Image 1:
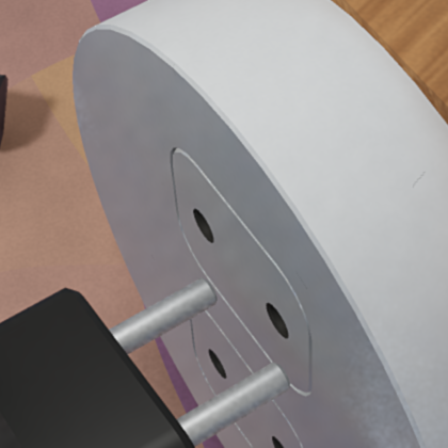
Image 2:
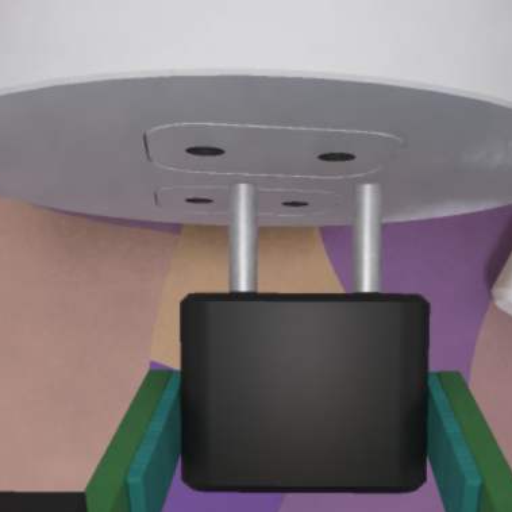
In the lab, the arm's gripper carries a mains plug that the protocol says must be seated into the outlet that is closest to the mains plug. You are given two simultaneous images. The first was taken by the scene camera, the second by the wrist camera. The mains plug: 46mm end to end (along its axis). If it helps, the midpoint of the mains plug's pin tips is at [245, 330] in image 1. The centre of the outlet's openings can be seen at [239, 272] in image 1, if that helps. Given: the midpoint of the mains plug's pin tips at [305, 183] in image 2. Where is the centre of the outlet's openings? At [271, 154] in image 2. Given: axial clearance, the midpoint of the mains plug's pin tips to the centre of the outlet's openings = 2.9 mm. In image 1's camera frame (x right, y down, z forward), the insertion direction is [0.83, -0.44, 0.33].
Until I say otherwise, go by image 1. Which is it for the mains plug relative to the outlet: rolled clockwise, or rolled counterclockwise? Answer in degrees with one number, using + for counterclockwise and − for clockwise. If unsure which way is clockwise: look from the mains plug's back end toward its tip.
9
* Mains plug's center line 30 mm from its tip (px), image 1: [55, 441]
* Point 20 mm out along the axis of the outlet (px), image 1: [114, 342]
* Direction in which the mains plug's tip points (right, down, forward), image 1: [0.83, -0.44, 0.33]
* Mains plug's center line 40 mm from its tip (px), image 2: [304, 443]
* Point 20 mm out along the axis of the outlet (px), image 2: [271, 294]
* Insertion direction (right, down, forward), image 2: [0.01, -1.00, -0.09]
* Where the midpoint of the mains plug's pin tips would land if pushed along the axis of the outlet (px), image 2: [305, 164]
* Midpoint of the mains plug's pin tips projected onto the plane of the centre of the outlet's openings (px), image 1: [263, 320]
